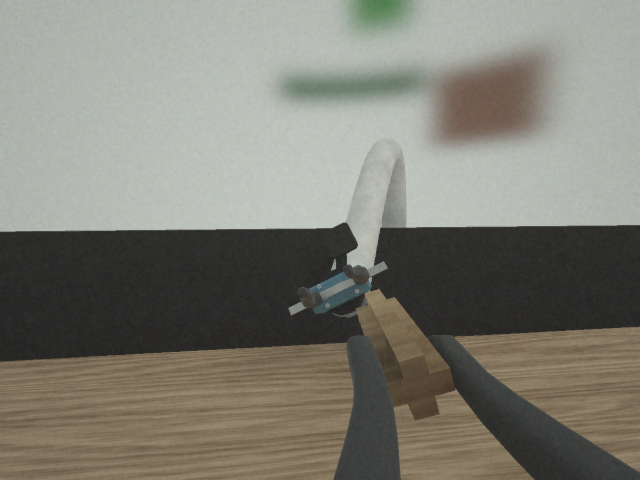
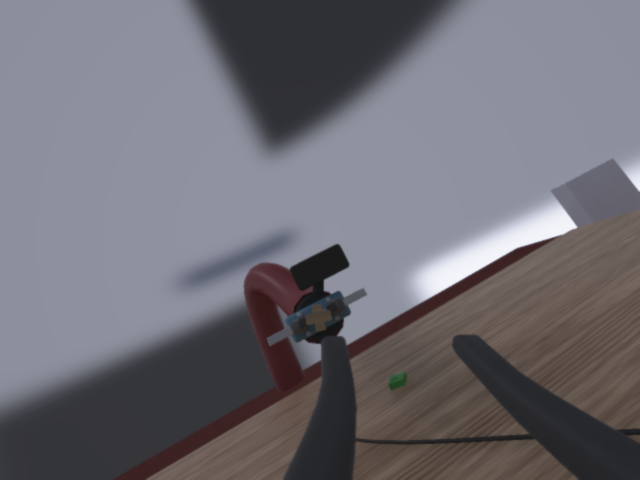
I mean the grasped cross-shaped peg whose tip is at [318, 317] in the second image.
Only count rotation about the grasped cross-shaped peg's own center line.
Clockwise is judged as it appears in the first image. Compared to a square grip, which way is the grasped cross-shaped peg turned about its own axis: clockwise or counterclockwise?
Counterclockwise
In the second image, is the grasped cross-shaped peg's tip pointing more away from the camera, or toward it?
Toward
